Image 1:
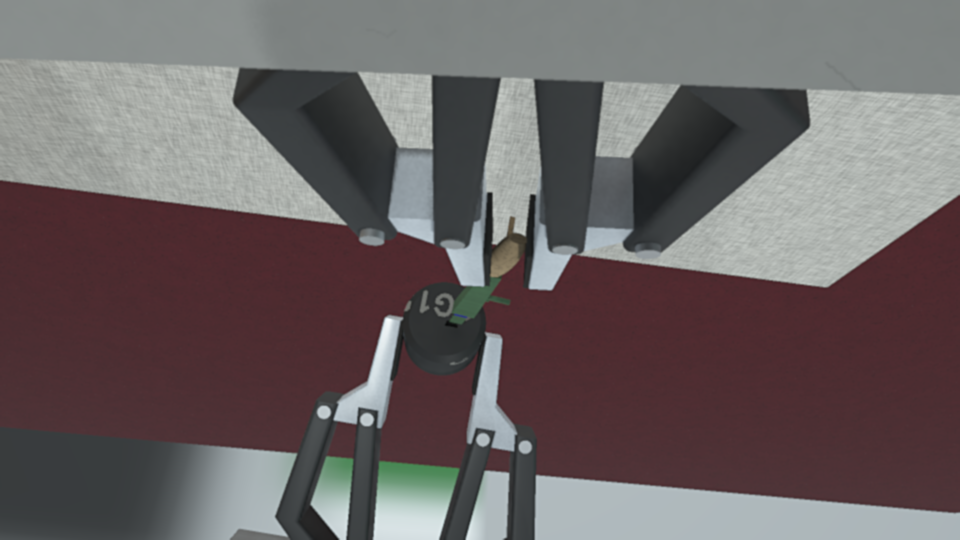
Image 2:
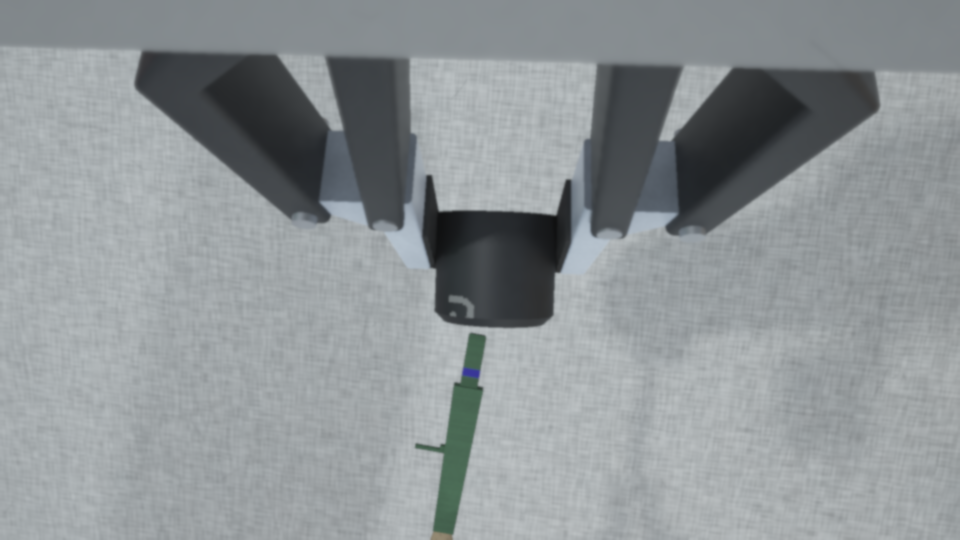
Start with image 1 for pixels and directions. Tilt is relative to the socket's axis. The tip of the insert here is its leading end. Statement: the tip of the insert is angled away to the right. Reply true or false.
false
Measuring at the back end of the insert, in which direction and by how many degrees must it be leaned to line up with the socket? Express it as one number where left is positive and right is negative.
+8.1°
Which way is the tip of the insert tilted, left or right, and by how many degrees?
Left, 8.1 degrees
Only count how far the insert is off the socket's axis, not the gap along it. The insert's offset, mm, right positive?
1 mm
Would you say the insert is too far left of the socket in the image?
No
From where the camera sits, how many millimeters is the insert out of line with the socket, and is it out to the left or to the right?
1 mm, to the right
